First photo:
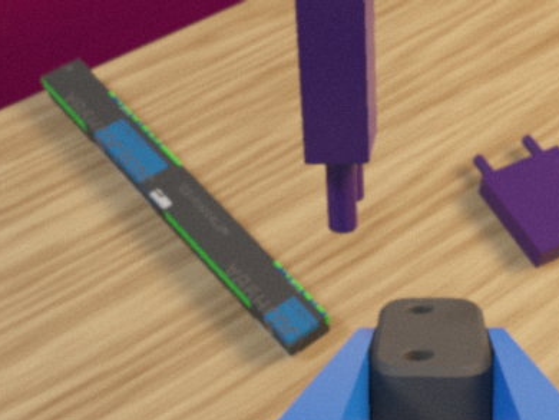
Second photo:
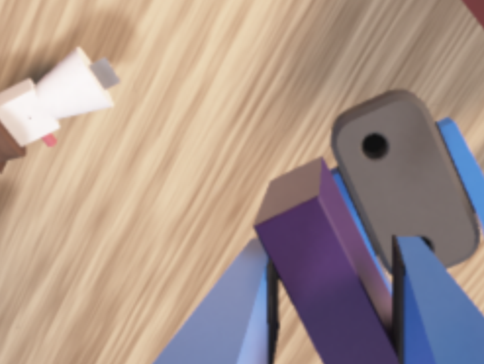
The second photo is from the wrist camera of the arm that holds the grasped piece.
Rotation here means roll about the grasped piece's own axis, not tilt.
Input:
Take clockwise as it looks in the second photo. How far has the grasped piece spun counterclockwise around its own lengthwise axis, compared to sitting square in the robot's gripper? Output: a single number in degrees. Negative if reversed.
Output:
25.4
